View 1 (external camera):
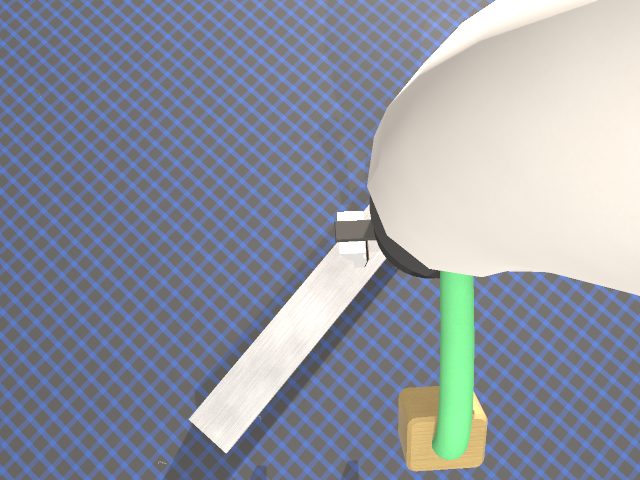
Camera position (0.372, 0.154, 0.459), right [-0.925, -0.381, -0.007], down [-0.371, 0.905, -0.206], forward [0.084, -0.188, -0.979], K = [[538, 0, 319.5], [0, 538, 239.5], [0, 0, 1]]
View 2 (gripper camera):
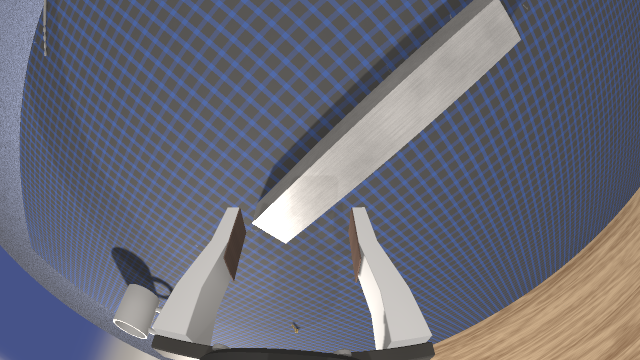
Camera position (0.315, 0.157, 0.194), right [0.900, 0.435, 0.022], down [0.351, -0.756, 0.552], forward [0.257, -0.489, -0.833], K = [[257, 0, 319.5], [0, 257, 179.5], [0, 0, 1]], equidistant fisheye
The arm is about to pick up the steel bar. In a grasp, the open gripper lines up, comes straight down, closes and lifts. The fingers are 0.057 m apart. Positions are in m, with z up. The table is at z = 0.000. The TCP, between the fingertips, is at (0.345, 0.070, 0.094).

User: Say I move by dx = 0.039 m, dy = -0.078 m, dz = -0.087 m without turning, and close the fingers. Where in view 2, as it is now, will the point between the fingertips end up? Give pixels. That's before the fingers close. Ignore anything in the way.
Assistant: (306, 226)

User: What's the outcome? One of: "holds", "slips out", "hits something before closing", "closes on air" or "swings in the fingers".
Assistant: hits something before closing

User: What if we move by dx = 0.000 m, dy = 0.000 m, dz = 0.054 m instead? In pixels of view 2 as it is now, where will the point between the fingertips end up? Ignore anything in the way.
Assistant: (289, 314)

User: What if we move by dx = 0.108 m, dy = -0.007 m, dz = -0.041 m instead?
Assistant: (417, 231)

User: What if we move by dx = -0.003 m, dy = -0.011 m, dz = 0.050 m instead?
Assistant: (273, 314)

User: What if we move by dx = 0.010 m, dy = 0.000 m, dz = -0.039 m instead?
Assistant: (312, 185)

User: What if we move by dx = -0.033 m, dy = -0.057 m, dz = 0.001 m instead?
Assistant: (217, 262)

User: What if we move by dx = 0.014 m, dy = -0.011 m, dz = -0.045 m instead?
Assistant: (311, 193)

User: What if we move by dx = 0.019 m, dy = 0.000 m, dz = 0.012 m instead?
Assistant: (329, 248)

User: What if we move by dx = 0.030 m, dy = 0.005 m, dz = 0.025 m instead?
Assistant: (354, 267)
